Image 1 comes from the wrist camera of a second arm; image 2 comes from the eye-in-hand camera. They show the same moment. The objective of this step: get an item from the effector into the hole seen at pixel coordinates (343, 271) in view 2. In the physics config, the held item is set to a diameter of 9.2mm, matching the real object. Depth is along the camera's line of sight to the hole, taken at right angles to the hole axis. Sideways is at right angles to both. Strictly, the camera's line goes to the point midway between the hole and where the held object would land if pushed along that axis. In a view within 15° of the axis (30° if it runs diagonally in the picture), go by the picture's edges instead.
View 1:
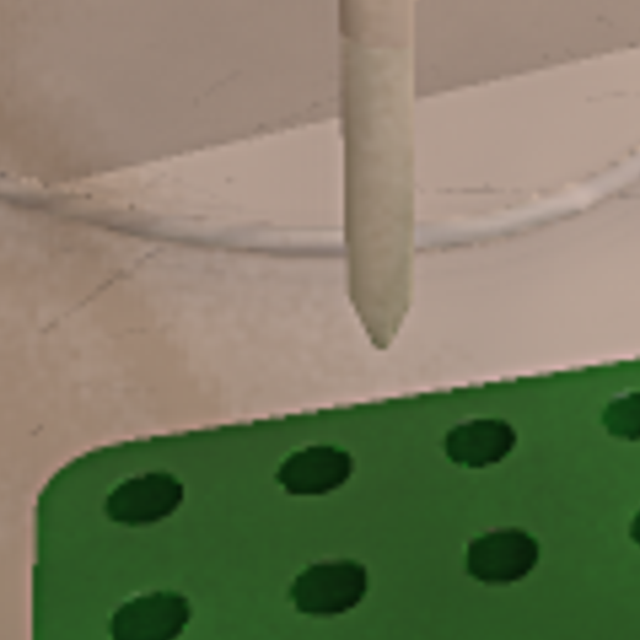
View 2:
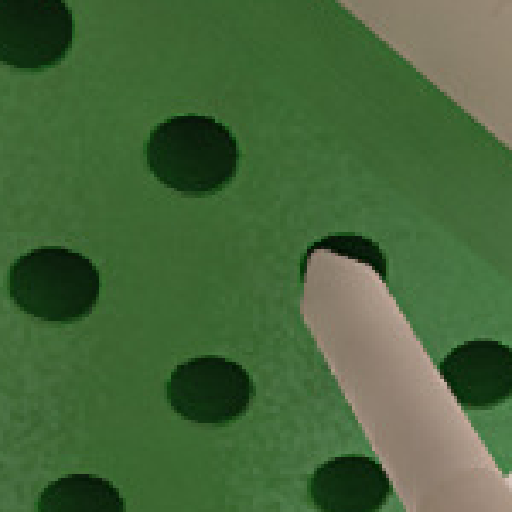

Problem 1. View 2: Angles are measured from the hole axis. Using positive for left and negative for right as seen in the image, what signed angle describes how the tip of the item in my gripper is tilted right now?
17°
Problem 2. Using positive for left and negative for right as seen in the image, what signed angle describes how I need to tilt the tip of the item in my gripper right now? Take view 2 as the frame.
-17°
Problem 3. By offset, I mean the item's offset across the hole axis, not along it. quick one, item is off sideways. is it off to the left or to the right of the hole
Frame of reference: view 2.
to the left
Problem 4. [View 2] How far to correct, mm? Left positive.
-2.8 mm
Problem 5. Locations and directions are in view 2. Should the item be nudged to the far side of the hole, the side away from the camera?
Yes
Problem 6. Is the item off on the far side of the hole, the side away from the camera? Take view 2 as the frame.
No
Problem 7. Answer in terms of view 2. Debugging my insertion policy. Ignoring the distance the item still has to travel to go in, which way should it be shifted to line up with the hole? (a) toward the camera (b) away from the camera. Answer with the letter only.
b
